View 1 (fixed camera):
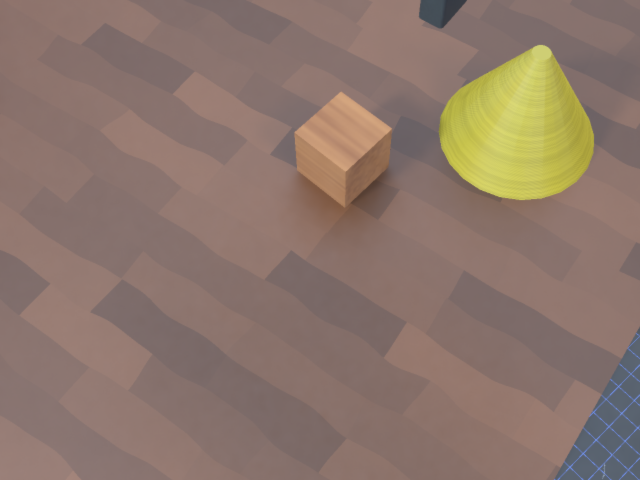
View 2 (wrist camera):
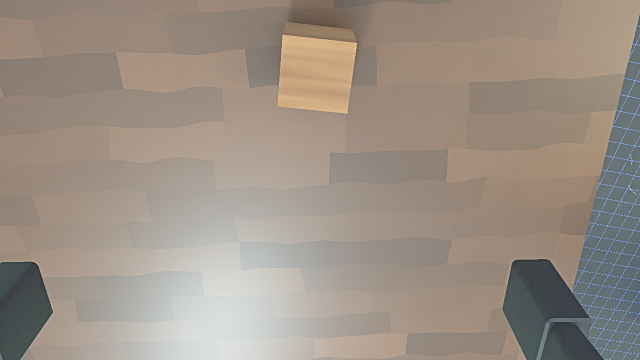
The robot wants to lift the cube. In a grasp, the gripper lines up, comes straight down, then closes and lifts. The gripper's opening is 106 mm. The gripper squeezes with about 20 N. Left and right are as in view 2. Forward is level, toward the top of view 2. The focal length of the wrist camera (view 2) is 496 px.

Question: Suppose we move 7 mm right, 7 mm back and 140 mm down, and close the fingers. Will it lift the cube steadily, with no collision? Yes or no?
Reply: No
